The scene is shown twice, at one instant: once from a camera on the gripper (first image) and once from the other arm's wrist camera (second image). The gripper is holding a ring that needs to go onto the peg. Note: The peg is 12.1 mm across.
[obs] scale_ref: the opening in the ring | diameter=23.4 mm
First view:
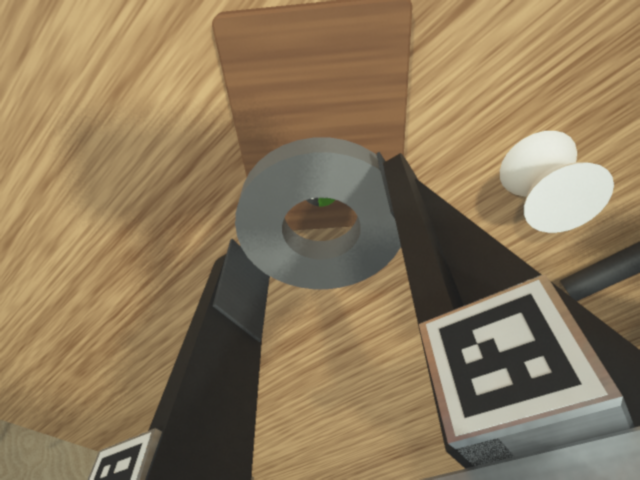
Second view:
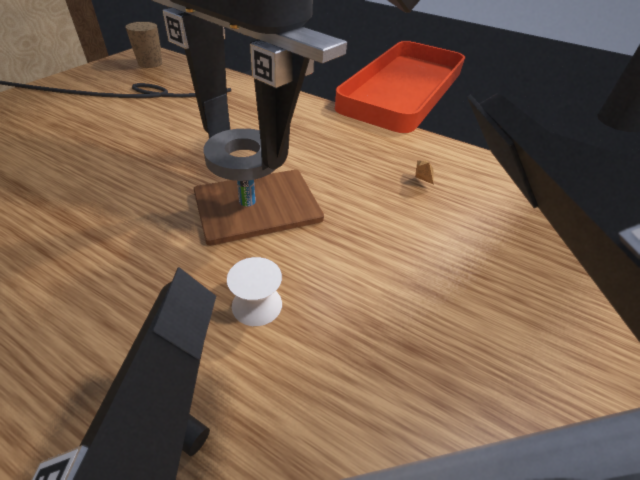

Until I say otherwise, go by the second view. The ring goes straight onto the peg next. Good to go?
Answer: Yes. It's lined up and straight, so push it straight on.
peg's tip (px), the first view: (320, 191)
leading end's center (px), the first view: (321, 212)
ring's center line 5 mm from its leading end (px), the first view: (321, 222)
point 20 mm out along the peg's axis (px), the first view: (321, 228)
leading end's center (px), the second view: (243, 158)
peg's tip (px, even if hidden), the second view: (244, 173)
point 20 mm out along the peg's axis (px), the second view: (242, 148)
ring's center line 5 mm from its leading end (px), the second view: (243, 152)
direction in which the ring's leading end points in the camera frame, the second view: [-0.06, 0.71, 0.70]
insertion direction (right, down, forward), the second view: [-0.06, 0.71, 0.70]
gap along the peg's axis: 12.0 mm
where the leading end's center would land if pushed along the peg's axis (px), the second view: (244, 173)
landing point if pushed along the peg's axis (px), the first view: (320, 191)
